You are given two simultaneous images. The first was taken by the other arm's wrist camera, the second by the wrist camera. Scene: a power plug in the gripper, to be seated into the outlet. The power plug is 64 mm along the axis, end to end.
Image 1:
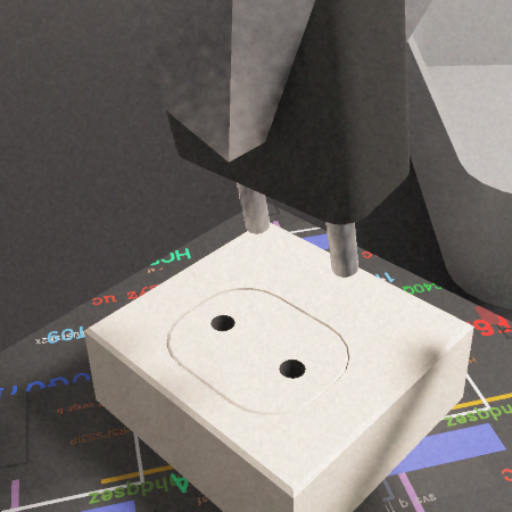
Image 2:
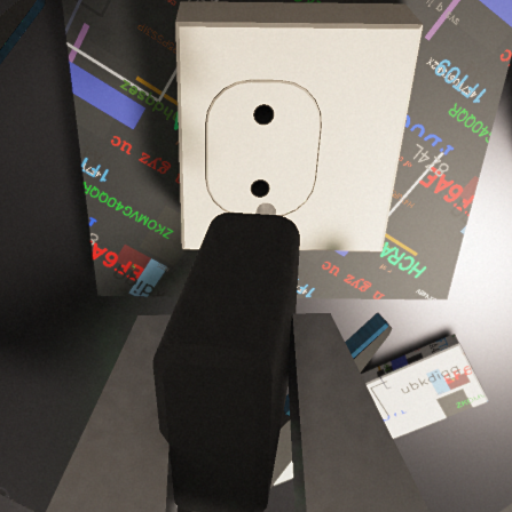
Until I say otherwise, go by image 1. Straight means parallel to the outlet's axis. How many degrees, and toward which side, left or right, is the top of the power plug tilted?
7 degrees, left
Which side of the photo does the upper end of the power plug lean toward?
The left.
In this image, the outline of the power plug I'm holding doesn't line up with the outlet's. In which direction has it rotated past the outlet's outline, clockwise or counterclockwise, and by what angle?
Counterclockwise, 2°.
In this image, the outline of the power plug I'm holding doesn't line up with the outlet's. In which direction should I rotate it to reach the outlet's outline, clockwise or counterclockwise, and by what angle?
Clockwise, 2°.
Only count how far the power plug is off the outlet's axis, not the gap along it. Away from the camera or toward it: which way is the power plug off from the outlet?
toward
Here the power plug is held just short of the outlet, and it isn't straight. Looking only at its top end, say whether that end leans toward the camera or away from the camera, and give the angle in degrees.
Toward the camera, 7°
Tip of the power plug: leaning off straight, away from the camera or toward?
Away
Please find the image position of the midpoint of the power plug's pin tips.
(299, 247)
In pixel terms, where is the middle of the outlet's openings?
(256, 345)
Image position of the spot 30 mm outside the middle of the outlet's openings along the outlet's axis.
(252, 219)
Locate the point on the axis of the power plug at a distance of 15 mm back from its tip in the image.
(289, 179)
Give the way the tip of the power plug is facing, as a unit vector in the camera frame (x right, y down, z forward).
[0.17, 0.79, 0.60]
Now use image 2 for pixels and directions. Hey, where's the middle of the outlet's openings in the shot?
(261, 152)
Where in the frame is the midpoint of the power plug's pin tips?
(265, 249)
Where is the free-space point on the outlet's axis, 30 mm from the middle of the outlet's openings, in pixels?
(267, 207)
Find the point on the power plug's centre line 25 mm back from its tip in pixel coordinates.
(249, 310)
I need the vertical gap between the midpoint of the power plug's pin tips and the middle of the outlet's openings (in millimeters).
29
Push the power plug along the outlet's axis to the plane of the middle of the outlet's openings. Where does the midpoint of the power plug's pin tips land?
(261, 193)
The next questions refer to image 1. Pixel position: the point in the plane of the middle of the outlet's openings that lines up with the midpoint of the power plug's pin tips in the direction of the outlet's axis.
(299, 371)
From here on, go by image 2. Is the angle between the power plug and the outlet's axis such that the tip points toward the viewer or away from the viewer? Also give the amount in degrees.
1° away
